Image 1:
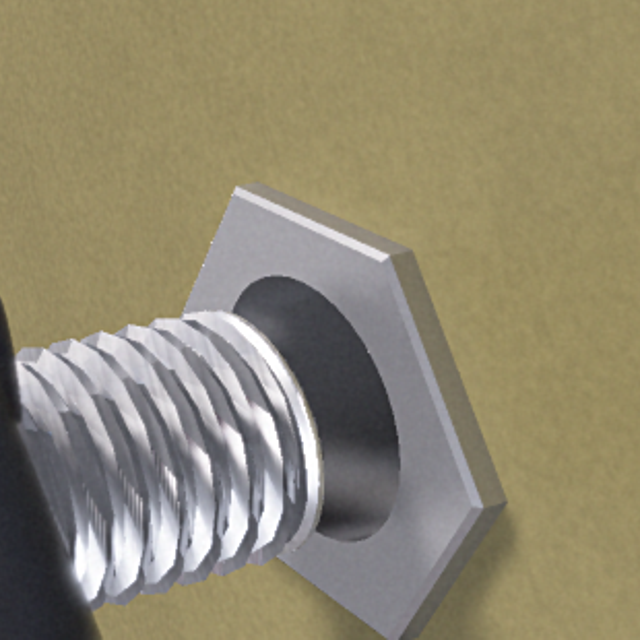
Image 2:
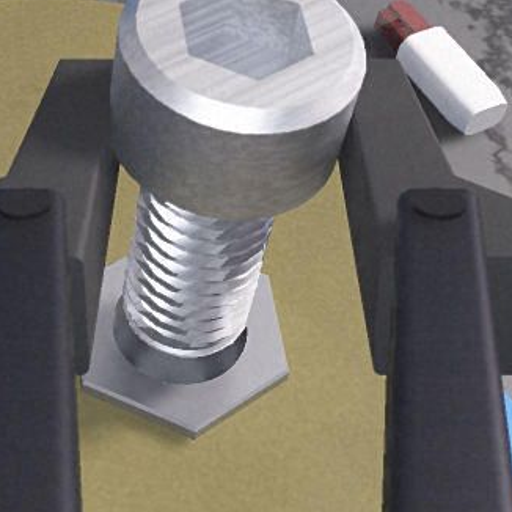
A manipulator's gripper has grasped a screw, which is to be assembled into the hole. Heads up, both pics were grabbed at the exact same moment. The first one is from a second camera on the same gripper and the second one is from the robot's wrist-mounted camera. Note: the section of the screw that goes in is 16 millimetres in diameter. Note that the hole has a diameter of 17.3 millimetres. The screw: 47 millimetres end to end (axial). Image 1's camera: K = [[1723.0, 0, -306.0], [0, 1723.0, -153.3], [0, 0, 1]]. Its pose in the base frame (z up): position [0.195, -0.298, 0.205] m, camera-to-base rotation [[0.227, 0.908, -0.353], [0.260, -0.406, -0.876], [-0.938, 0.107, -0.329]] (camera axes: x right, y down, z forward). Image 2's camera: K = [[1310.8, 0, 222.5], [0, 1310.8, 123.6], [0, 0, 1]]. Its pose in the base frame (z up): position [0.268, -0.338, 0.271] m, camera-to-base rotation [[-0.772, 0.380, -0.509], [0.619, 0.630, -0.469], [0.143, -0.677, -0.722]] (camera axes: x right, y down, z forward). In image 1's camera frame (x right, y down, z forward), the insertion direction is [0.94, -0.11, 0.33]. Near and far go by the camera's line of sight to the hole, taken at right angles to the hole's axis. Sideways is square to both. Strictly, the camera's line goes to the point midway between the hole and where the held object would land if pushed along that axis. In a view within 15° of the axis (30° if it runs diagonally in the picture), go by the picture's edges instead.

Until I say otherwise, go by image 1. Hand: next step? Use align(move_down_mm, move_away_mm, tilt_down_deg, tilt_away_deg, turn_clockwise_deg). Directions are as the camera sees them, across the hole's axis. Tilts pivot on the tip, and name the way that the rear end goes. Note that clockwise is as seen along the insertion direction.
align(-0.4, 0.4, 0, 0, 0)
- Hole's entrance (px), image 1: [306, 406]
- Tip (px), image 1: [249, 428]
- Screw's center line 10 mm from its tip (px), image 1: [118, 461]
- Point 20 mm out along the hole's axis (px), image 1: [45, 474]
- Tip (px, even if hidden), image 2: [184, 306]
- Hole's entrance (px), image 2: [180, 325]
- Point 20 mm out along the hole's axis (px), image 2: [200, 227]
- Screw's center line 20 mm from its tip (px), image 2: [207, 204]
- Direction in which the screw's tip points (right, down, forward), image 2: [-0.15, 0.68, 0.72]
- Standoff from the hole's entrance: 5.0 mm
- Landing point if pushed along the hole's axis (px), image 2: [179, 329]
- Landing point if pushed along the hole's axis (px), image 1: [312, 411]
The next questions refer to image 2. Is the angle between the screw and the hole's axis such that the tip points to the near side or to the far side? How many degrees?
0 degrees
